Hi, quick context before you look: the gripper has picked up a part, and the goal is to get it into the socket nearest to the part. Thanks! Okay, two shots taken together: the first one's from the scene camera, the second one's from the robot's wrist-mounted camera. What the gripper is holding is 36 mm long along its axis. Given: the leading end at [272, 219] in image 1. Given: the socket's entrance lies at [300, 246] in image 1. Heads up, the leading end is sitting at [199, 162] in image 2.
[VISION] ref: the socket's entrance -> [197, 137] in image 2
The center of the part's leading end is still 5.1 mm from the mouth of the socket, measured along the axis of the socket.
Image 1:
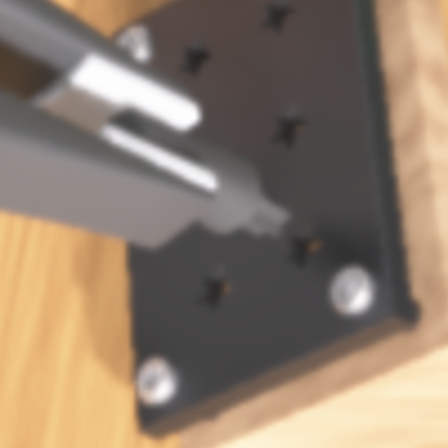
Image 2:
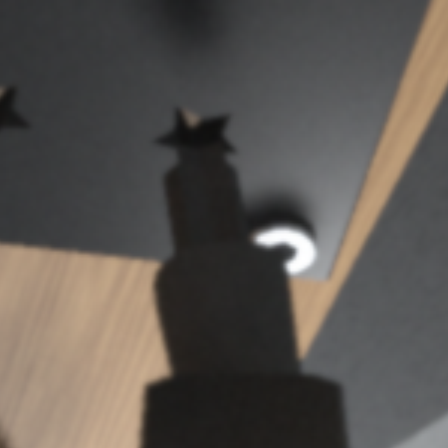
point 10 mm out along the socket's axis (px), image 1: [251, 224]
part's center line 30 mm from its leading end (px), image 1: [149, 147]
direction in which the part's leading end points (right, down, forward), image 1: [0.53, 0.42, 0.74]
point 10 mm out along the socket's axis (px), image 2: [195, 234]
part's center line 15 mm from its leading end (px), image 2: [229, 334]
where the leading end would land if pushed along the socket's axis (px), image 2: [200, 114]
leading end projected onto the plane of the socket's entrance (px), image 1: [297, 230]
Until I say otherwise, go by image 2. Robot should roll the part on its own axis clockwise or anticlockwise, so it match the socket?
clockwise
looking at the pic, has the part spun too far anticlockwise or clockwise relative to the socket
anticlockwise
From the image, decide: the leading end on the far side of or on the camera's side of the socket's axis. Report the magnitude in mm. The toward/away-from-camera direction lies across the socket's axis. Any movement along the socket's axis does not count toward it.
camera's side, 2.4 mm
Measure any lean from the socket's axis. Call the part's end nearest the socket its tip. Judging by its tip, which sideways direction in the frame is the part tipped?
Left
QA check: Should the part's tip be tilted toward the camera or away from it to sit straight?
The tip should be tilted 5° away from the camera.
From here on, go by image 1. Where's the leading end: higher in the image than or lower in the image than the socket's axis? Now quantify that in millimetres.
higher, 1.8 mm
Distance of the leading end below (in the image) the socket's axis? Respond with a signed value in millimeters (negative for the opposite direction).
-1.8
